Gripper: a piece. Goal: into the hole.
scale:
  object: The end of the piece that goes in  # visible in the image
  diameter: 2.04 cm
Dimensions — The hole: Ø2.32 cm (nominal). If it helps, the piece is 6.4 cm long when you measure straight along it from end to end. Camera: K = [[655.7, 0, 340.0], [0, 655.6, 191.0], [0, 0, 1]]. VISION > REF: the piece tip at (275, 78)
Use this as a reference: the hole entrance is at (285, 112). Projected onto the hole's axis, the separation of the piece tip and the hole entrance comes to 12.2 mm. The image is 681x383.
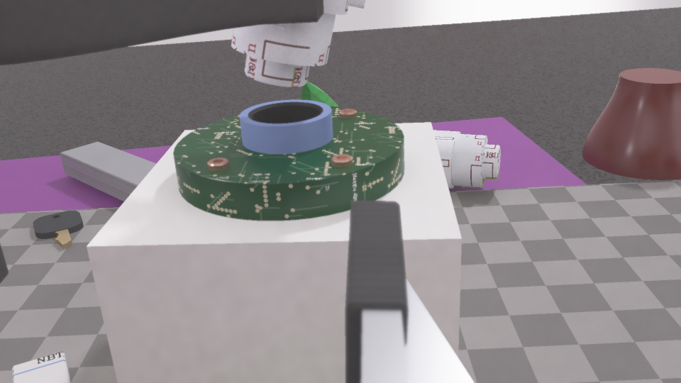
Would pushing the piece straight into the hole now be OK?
No. Tilt the piece's upper end 14° left, pivoting on its bottom. Move the piece 2.3 mm right and 2.5 mm farther from the camera. Then slide it straight in.
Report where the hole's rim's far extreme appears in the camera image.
(284, 102)
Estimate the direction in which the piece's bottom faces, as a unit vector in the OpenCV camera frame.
[-0.19, 0.91, 0.36]
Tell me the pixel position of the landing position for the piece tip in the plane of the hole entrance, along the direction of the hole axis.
(278, 114)
